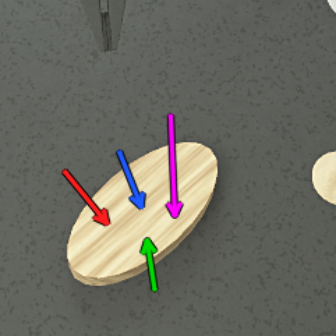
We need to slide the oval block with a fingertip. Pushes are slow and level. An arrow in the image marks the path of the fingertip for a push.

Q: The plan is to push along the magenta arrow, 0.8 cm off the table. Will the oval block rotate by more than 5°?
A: Yes

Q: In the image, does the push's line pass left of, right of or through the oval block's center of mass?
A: Right of it

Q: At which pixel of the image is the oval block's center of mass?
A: (143, 212)

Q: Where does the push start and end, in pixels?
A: From (170, 115) to (174, 215)
